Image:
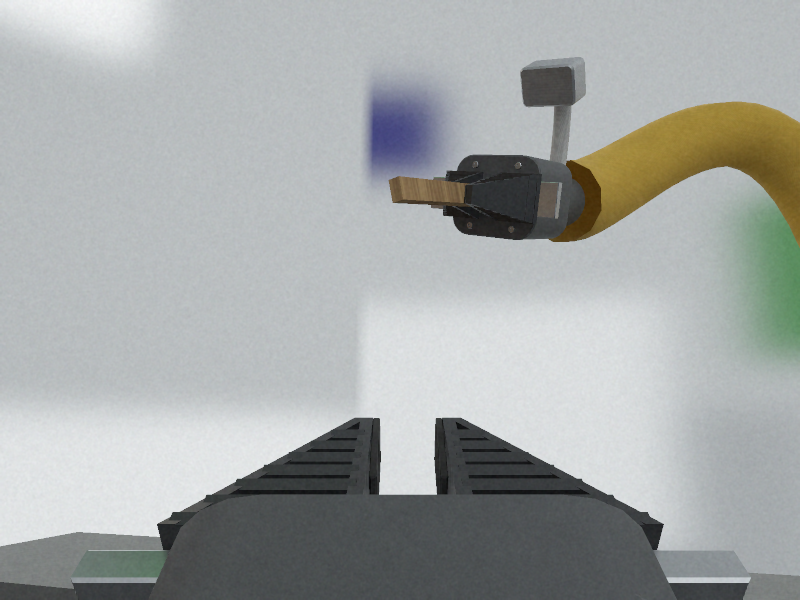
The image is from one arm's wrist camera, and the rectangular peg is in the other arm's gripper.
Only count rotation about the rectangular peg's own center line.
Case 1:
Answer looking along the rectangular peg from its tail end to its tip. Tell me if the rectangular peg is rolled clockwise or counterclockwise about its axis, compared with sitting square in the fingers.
clockwise
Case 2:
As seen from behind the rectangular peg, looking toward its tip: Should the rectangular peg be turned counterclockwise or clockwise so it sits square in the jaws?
counterclockwise
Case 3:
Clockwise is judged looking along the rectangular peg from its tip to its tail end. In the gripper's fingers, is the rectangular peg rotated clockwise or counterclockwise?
counterclockwise
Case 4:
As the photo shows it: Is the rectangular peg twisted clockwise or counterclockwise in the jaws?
counterclockwise
